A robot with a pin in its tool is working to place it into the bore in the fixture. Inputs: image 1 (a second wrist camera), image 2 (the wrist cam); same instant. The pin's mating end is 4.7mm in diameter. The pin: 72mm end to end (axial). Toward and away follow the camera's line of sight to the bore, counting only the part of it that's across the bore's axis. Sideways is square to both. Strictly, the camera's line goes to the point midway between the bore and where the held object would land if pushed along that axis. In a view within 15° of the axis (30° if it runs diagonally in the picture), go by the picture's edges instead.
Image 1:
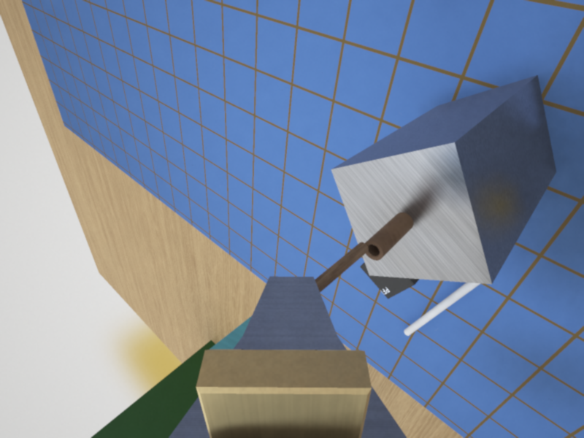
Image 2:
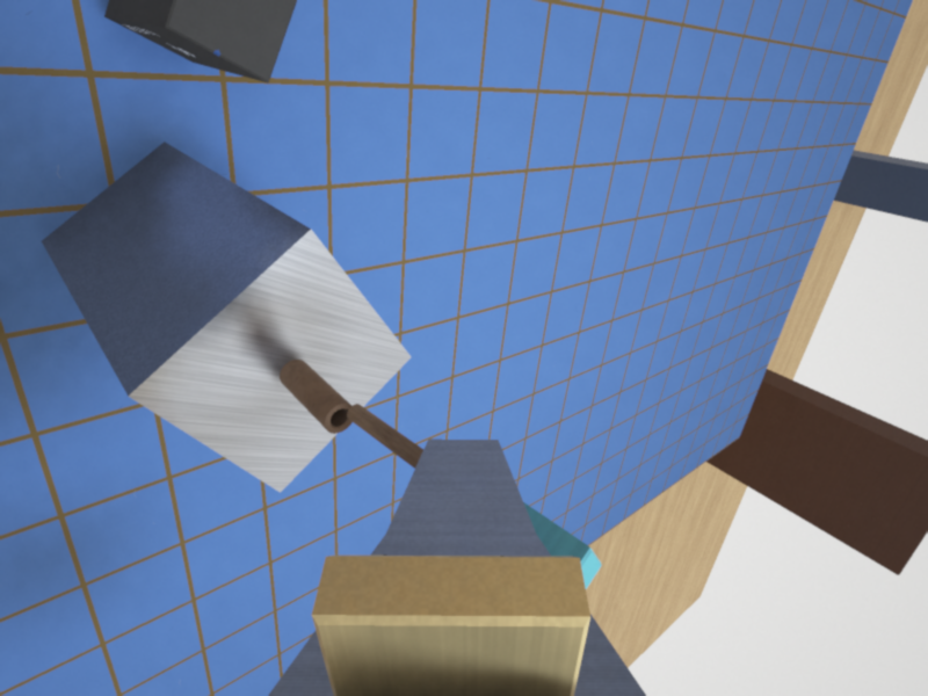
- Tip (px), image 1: [363, 247]
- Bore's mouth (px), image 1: [373, 250]
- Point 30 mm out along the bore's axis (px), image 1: [327, 293]
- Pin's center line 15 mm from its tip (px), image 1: [339, 267]
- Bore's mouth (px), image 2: [340, 418]
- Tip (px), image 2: [354, 412]
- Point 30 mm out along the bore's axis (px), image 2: [408, 485]
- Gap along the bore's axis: 0.4 mm
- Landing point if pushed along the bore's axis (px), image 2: [354, 411]
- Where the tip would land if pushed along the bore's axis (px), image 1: [364, 246]
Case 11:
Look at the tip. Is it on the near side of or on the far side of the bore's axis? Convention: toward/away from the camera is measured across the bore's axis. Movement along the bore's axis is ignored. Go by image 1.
Far side
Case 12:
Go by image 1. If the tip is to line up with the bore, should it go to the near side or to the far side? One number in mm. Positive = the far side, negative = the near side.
-2.1
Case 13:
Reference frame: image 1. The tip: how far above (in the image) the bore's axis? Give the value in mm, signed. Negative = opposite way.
3.5
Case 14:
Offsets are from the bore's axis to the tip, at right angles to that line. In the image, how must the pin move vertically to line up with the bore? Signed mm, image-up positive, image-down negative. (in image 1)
-3.5 mm
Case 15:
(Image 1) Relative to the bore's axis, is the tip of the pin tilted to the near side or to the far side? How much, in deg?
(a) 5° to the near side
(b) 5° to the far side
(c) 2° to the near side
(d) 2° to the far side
a
